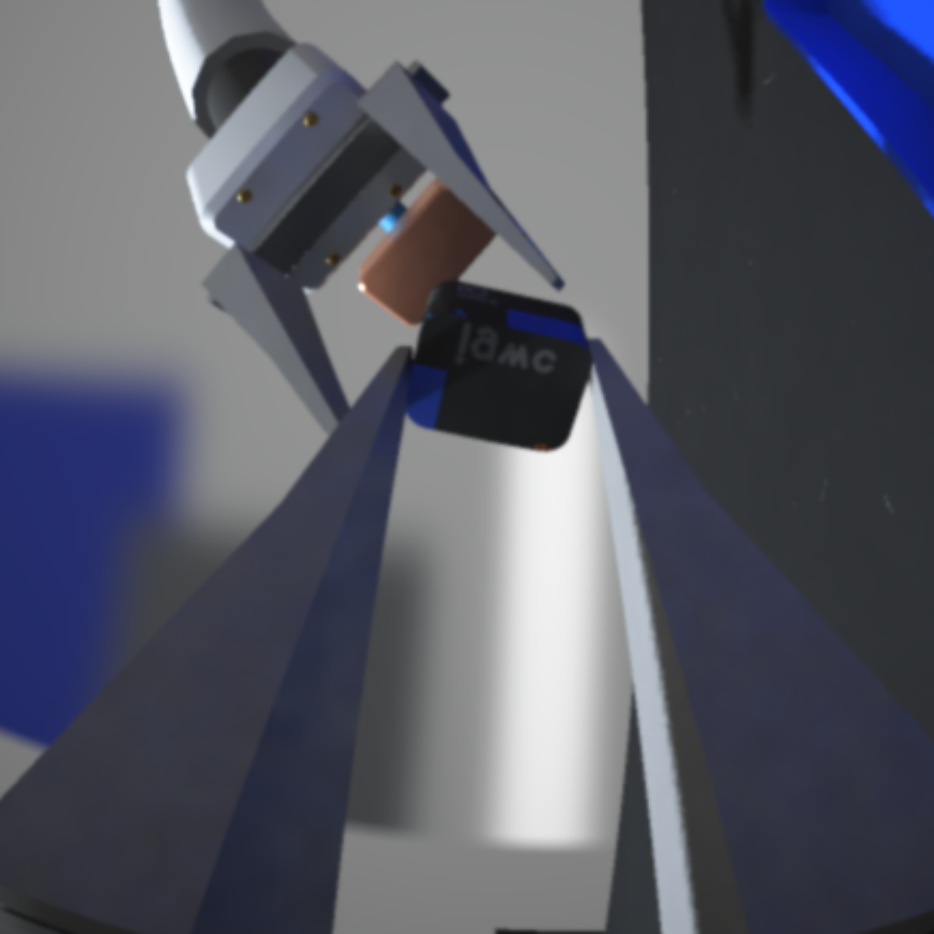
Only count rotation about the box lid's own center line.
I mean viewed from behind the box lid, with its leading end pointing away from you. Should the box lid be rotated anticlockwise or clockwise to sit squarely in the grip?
Anticlockwise
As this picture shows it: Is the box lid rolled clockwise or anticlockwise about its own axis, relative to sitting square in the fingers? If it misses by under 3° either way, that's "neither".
Clockwise
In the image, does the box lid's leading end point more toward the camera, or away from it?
Away
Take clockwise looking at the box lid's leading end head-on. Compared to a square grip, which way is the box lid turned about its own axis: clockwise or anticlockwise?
Anticlockwise
